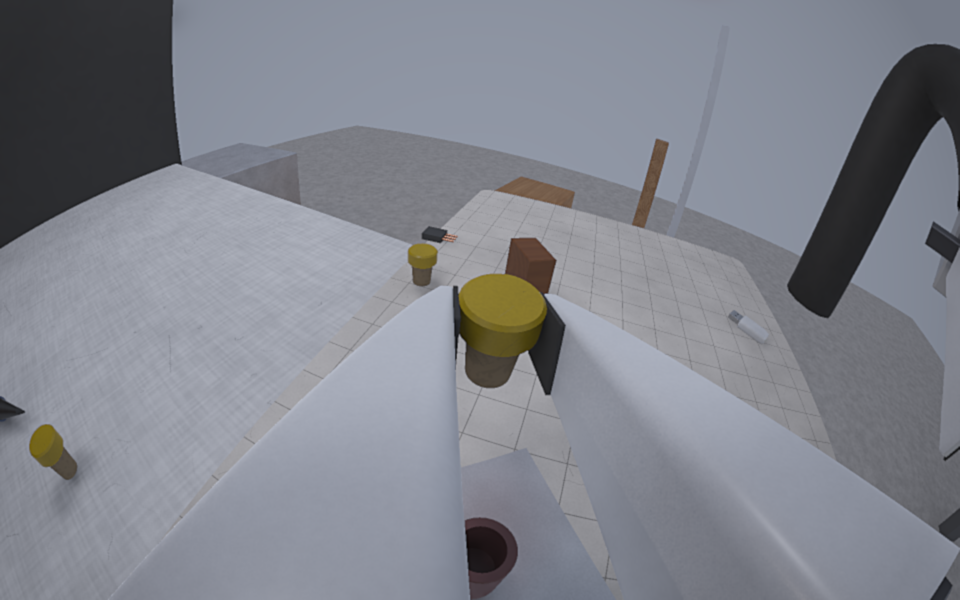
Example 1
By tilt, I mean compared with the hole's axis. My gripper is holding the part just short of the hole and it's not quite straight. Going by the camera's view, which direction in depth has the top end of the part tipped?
Toward the camera
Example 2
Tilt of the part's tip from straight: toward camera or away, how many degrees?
Away, 4°
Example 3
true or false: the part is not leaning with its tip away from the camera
false
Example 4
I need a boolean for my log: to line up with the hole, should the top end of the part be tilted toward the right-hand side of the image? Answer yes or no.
no
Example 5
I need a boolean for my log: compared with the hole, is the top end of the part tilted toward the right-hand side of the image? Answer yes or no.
yes
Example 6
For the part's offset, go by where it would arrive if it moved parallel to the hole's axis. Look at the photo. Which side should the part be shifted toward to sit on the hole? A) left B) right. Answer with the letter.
B
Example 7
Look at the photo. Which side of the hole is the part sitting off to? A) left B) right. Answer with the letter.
A
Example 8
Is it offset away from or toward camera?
Away
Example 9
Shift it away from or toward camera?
Toward
